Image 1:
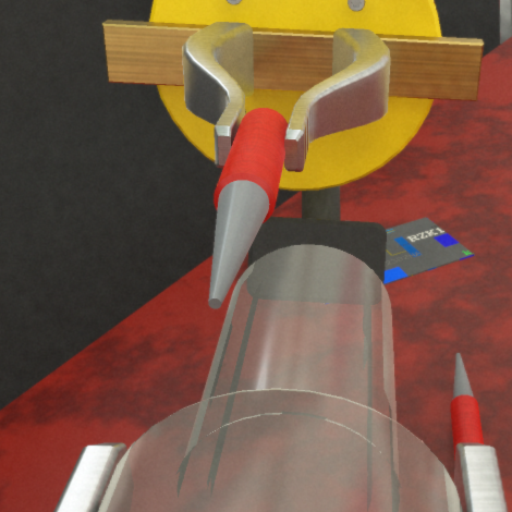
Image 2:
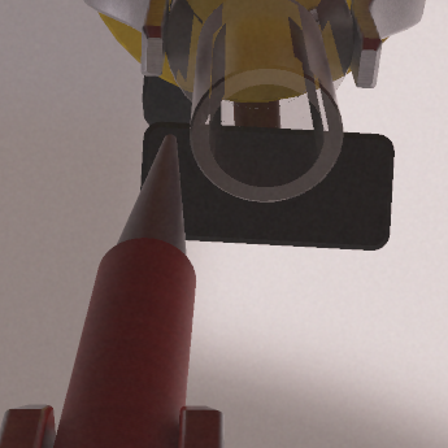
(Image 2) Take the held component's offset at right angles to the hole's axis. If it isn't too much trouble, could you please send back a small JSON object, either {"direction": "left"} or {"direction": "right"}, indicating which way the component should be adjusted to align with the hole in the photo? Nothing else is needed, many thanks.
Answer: {"direction": "right"}
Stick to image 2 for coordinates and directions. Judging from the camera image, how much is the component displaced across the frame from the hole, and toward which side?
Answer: 14 mm toward the left
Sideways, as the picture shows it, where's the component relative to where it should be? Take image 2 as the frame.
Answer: Too far left
